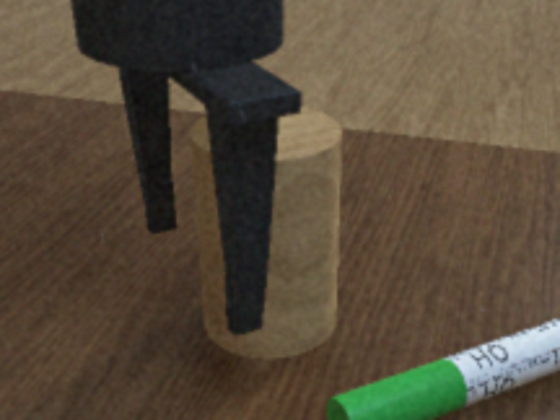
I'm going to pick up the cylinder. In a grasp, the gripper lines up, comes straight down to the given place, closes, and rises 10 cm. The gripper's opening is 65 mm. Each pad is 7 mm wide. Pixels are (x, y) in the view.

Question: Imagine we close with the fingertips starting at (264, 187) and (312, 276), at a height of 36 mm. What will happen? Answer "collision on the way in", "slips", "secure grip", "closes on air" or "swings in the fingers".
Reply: secure grip
